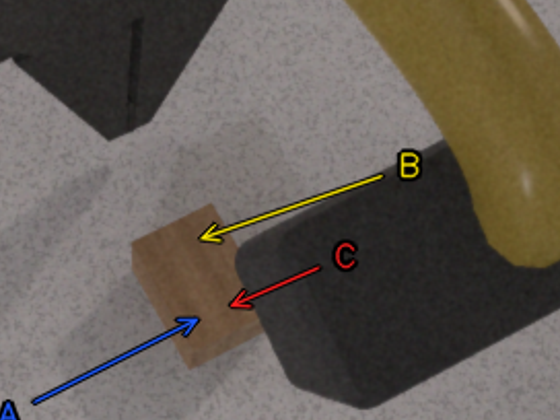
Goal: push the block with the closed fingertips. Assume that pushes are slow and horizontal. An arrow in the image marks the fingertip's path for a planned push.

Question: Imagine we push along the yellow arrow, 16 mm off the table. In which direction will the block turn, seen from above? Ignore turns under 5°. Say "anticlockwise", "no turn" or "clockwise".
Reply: anticlockwise
